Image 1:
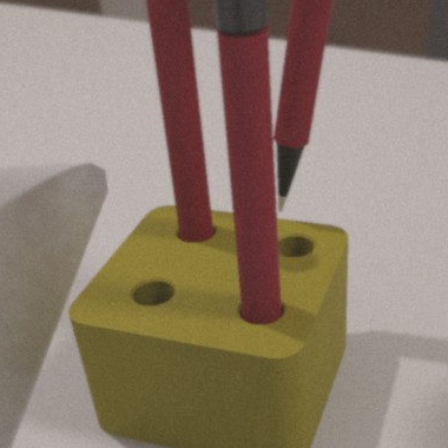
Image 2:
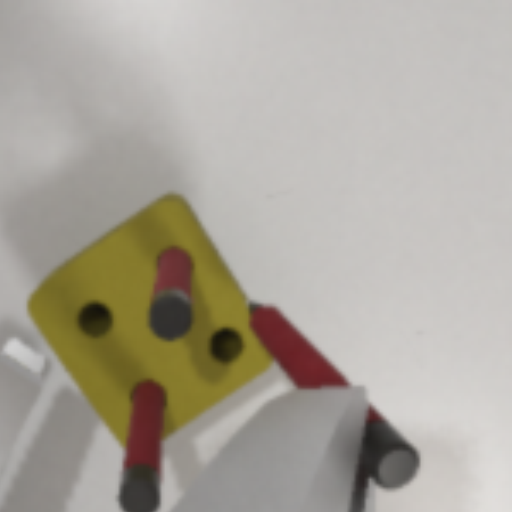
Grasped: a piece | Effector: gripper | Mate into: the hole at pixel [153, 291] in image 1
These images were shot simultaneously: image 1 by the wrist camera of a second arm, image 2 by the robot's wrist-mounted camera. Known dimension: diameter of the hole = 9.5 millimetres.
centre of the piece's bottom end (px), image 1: [280, 211]
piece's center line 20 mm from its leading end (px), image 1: [291, 139]
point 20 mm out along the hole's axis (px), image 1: [139, 216]
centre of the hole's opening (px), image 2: [95, 320]
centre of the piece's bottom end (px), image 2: [248, 301]
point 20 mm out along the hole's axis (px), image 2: [87, 336]
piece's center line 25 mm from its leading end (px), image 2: [271, 327]
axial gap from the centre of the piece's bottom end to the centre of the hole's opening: 1.5 mm
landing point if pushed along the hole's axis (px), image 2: [248, 300]
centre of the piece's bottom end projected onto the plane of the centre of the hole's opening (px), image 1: [280, 216]
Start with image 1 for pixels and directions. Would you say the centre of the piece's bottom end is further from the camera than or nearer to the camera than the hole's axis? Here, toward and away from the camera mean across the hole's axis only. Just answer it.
further
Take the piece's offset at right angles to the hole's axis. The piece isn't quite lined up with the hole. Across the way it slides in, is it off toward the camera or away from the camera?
away
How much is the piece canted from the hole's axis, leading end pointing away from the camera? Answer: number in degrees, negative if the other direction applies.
-1
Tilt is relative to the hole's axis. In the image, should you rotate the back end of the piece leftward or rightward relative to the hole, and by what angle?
Leftward, 10°
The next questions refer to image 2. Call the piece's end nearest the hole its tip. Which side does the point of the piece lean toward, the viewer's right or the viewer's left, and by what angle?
The viewer's left, 8°
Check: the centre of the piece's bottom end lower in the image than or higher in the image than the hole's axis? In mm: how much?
higher, 1.2 mm
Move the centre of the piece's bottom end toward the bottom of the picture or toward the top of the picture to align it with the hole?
down
